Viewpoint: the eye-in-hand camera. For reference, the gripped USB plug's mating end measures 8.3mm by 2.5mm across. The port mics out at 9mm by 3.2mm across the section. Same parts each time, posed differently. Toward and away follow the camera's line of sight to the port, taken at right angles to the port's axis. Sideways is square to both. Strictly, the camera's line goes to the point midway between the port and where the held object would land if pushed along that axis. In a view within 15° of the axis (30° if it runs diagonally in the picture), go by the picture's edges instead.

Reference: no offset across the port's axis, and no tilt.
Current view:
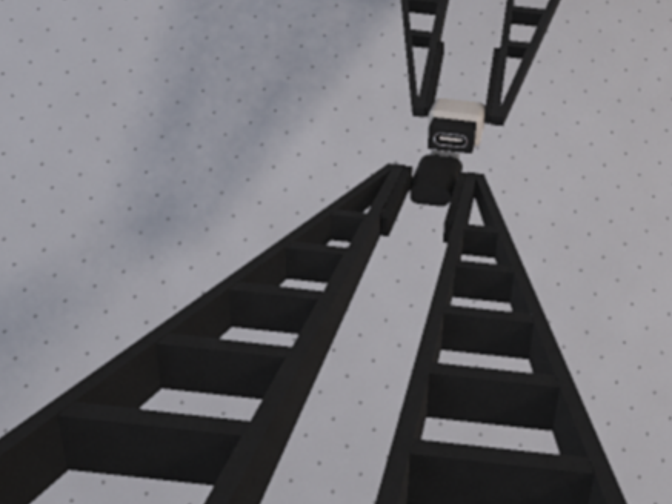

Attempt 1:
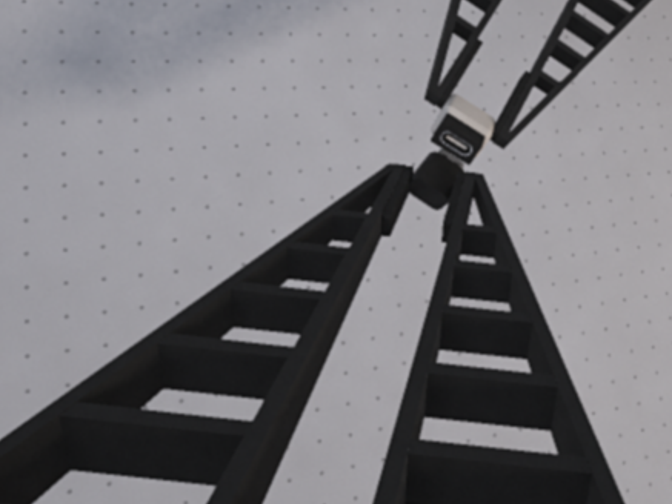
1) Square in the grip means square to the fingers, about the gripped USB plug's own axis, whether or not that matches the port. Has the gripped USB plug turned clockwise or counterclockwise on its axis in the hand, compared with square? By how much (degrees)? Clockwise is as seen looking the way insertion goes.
Clockwise, 28 deg
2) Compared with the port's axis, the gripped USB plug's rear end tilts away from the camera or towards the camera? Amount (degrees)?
Towards, 1 deg
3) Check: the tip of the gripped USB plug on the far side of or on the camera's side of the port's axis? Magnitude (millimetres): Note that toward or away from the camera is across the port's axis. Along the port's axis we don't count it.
Far side, 2.4 mm
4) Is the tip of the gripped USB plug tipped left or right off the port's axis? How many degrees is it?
Right, 4 deg
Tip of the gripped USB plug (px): [451, 159]

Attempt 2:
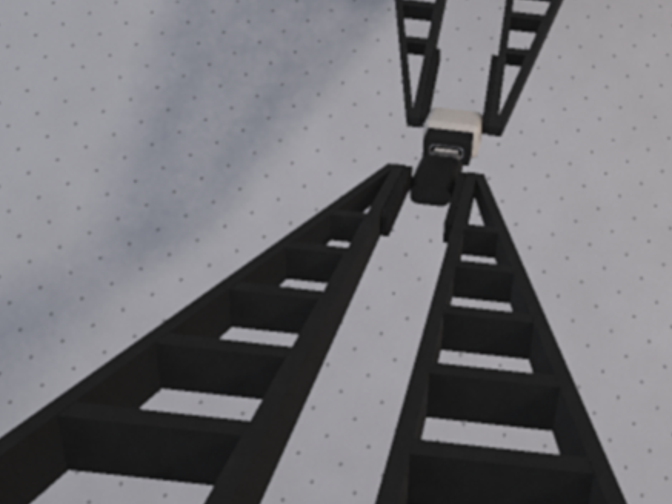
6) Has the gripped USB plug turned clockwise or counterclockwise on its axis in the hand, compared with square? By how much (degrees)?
0 deg
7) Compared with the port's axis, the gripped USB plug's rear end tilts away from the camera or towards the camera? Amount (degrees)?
0 deg
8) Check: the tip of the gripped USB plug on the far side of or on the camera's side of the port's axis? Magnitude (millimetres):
Camera's side, 0.1 mm
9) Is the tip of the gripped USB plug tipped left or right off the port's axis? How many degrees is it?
0 deg
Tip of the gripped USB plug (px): [445, 155]

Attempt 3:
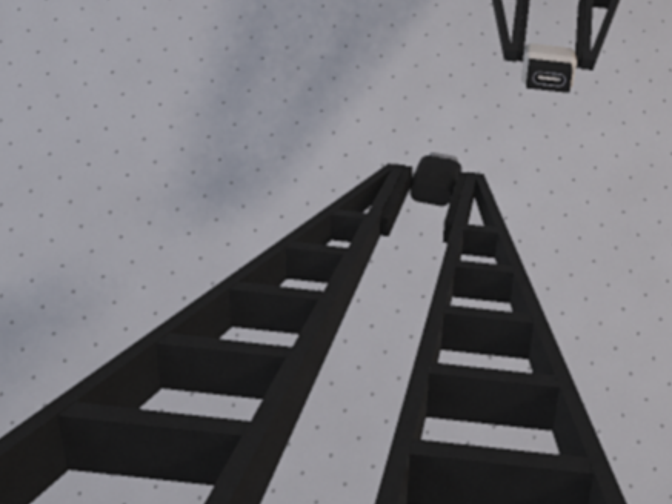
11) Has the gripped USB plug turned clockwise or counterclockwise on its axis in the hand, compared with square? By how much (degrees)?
Clockwise, 5 deg
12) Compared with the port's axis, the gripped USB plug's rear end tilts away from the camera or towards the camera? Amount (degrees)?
Towards, 2 deg
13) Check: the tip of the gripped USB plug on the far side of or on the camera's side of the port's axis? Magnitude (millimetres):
Far side, 21.6 mm
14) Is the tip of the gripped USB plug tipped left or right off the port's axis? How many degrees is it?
0 deg
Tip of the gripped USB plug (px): [443, 158]

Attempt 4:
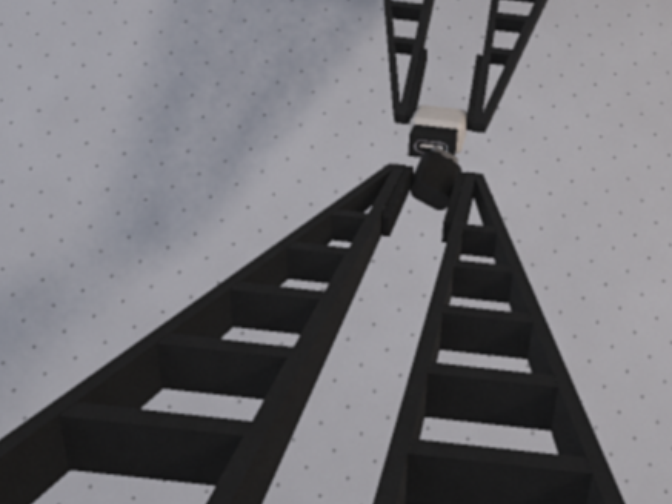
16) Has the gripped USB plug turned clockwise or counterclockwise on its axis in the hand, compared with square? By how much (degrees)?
Clockwise, 25 deg
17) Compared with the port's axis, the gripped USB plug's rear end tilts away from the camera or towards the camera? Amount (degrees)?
0 deg
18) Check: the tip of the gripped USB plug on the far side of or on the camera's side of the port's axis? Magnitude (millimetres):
Camera's side, 4.2 mm
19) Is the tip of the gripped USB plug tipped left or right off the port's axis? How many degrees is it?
0 deg
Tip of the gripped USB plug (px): [445, 155]

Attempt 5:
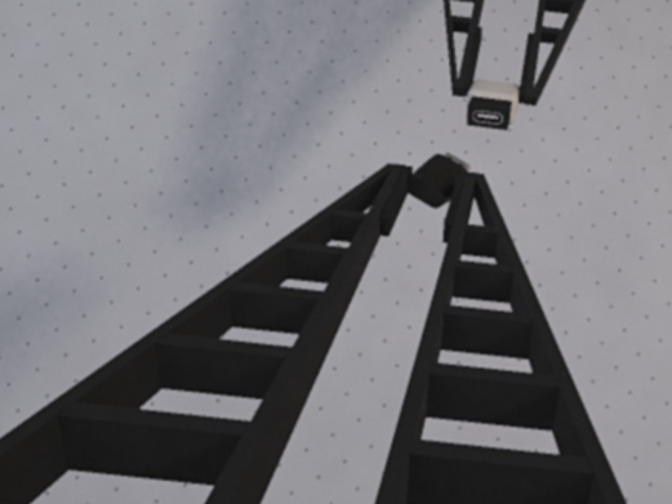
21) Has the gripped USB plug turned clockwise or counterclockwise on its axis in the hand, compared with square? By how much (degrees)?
Clockwise, 22 deg
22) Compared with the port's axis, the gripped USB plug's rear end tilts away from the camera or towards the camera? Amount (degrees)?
Towards, 3 deg
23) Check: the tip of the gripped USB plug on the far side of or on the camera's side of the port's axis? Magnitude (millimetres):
Far side, 3.3 mm
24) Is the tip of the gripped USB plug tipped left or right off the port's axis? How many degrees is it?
Right, 9 deg
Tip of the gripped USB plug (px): [457, 162]
